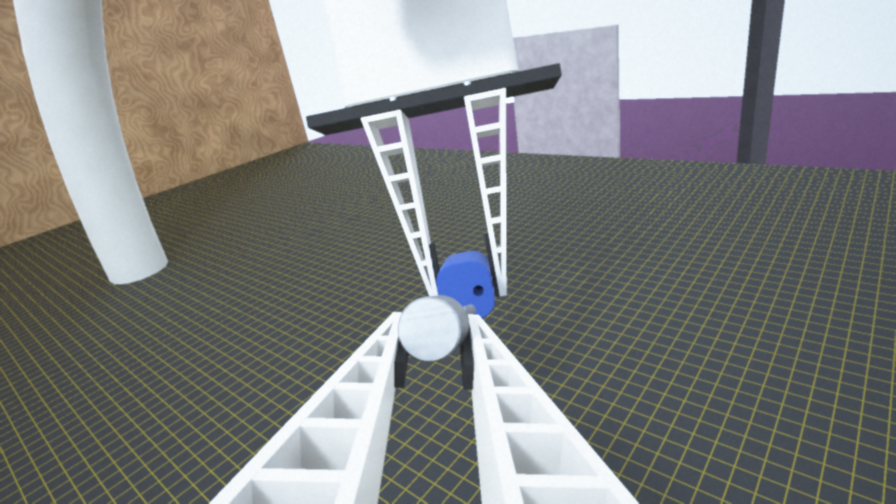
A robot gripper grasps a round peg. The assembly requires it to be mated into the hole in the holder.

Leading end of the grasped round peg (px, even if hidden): [470, 310]
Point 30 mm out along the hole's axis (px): [477, 306]
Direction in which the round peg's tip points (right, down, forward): [0.18, 0.05, 0.98]
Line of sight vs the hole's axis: 12 degrees

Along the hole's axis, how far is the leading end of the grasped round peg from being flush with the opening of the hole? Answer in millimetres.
Can't tell exactly when looking along the axis: roughly 14 to 37 mm. A side view would settle it.
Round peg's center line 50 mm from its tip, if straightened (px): [466, 353]
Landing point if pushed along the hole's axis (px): [471, 293]
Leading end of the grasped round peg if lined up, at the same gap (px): [477, 306]

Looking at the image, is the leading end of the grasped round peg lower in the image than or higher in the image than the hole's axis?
Lower

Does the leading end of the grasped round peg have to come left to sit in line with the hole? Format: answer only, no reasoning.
No

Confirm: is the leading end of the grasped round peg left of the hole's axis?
Yes

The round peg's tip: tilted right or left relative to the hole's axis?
Right

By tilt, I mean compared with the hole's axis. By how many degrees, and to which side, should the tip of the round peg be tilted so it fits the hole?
7° to the left

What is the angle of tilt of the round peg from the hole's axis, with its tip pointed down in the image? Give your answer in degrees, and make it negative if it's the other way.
10

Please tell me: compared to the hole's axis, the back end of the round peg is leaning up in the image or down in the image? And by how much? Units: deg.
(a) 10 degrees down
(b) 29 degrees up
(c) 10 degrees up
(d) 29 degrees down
c
